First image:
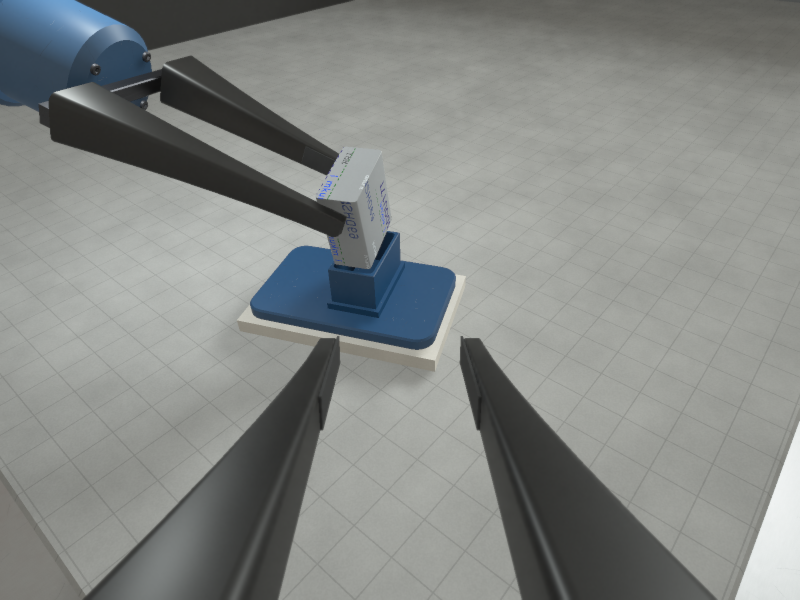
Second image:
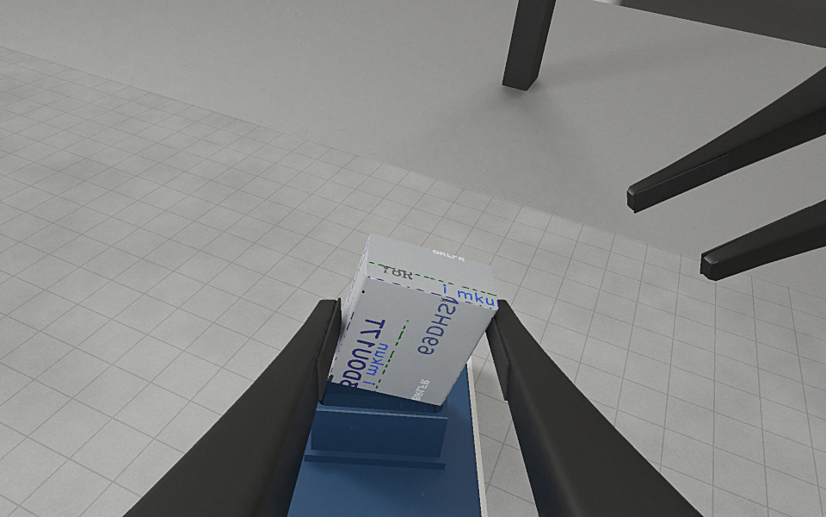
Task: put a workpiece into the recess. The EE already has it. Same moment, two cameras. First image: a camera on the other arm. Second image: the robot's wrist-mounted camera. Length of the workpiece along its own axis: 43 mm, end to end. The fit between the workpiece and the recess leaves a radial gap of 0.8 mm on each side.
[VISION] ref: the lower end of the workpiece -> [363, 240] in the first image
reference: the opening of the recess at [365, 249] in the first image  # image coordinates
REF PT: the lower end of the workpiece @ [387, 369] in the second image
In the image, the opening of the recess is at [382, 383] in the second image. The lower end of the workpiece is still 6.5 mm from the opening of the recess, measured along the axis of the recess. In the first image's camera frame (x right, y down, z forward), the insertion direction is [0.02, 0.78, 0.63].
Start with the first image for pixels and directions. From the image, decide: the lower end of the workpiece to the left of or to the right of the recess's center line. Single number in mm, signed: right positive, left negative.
-0.4

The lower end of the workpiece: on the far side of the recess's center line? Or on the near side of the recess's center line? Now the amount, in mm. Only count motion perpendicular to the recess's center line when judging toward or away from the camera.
1.0 mm to the near side

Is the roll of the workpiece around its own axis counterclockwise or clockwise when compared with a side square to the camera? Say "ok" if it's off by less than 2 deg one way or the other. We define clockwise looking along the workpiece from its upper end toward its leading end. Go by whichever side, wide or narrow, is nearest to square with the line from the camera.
Clockwise

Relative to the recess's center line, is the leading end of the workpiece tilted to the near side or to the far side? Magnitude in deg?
11.5 deg to the far side

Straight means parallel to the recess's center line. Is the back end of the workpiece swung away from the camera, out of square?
No

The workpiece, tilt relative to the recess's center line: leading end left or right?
Right

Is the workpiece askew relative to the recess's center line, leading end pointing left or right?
Right
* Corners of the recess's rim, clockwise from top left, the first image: [359, 227], [395, 233], [371, 274], [332, 267]
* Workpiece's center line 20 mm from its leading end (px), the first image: [357, 210]
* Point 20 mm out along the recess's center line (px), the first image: [362, 216]
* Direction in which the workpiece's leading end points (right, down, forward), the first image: [0.10, 0.63, 0.77]
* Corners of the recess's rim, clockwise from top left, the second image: [325, 354], [440, 362], [442, 413], [317, 405]
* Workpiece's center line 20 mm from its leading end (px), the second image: [406, 326]
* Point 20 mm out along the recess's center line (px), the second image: [386, 339]
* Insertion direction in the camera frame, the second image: [-0.10, 0.79, 0.61]
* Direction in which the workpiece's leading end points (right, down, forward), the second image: [-0.32, 0.74, 0.59]
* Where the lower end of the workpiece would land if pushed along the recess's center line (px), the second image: [385, 383]
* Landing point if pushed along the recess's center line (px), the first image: [364, 250]
